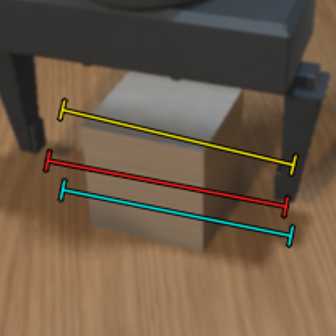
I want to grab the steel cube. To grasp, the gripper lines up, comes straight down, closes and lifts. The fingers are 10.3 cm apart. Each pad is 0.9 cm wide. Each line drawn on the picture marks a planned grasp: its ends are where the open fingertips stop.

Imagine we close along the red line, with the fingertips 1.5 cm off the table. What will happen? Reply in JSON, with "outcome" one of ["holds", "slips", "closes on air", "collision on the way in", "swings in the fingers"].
{"outcome": "holds"}
